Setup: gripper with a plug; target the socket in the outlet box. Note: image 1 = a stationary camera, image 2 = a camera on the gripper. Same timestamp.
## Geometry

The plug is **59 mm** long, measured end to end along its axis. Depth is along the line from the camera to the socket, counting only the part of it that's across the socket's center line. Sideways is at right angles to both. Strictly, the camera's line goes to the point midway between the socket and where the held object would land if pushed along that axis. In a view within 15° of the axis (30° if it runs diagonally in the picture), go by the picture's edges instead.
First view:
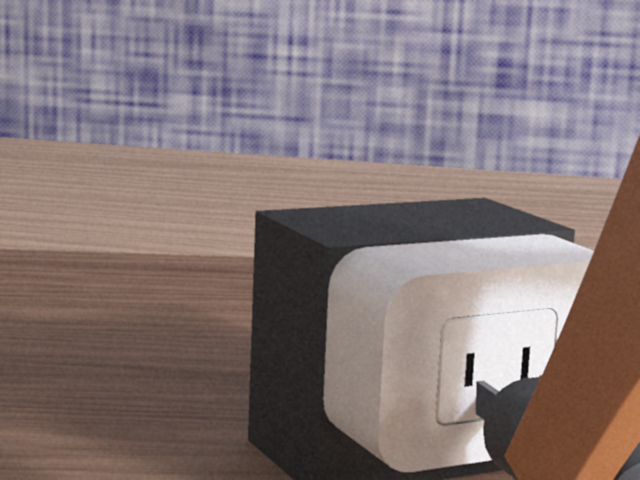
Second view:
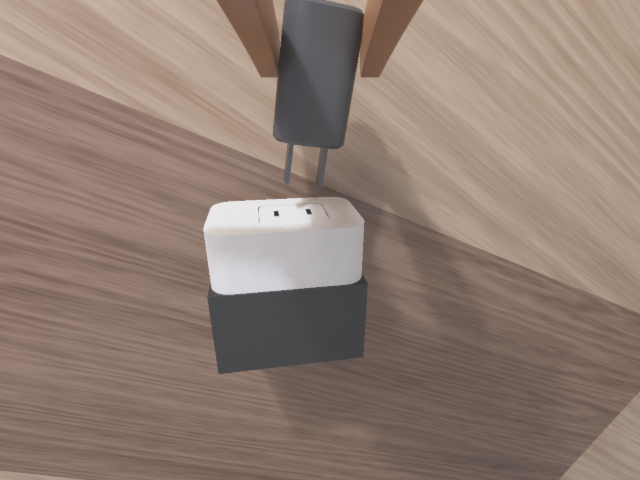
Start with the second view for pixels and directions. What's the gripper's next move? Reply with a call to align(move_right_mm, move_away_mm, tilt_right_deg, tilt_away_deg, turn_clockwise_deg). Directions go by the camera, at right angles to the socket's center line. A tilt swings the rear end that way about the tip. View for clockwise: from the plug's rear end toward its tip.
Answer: align(-4.2, -1.7, -8, 1, 2)
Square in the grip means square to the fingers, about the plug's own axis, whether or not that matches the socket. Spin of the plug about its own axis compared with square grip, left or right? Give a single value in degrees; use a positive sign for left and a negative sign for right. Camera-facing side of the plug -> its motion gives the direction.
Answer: -11.1
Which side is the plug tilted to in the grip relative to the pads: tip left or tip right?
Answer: left
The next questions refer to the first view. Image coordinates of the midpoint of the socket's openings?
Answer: (497, 366)
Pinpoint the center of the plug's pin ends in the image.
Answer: (510, 393)
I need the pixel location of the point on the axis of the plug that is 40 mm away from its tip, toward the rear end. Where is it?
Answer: (620, 468)
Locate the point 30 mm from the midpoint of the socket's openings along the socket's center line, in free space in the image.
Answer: (592, 417)
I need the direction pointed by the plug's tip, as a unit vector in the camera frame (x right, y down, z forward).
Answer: [-0.31, -0.20, 0.93]
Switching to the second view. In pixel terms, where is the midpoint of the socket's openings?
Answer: (292, 212)
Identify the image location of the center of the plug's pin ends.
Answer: (302, 184)
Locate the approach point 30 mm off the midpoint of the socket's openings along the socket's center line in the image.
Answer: (290, 133)
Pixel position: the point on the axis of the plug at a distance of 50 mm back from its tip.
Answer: (321, 37)
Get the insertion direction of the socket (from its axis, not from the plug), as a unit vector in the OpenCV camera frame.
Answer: [0.00, 0.92, 0.40]
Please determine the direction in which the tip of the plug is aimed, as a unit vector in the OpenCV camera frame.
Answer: [-0.14, 0.91, 0.40]
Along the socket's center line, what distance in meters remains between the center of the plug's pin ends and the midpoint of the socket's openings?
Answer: 0.0110 m
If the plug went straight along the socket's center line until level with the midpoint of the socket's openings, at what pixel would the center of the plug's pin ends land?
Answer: (303, 211)
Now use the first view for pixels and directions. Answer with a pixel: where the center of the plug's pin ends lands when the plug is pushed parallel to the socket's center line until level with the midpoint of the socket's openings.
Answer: (478, 375)
